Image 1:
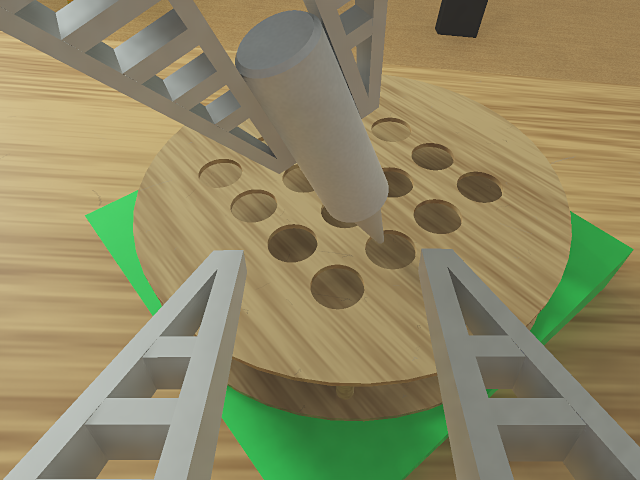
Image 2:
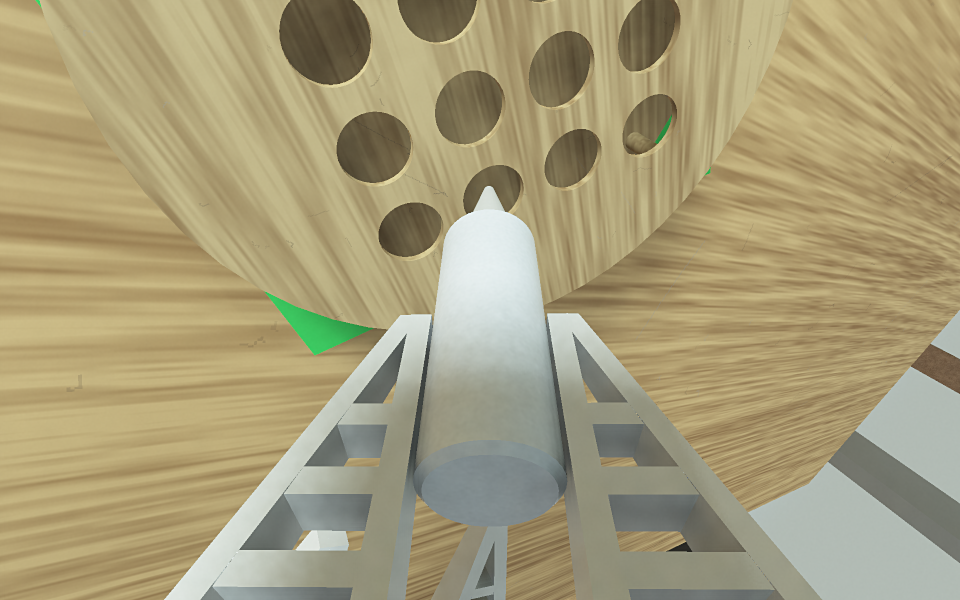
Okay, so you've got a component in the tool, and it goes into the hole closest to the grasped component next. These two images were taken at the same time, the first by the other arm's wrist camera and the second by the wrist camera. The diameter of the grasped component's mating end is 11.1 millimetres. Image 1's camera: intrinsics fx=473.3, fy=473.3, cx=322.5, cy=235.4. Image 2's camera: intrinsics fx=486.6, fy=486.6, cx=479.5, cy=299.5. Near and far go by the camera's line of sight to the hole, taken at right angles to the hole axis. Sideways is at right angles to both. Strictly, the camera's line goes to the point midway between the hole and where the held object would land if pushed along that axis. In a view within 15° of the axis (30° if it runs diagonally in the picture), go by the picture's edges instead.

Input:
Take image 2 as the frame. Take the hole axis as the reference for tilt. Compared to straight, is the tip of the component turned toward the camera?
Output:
No

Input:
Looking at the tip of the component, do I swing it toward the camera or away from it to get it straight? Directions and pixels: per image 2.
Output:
Toward

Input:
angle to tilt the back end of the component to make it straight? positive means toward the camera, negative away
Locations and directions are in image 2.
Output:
-14°

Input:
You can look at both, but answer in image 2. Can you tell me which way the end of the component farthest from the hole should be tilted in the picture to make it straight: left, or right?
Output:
Right

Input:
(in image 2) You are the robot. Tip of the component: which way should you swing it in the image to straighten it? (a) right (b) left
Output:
b

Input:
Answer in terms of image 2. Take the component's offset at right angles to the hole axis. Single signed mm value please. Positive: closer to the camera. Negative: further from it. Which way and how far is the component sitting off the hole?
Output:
3

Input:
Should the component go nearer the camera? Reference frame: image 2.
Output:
No

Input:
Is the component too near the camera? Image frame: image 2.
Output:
Yes
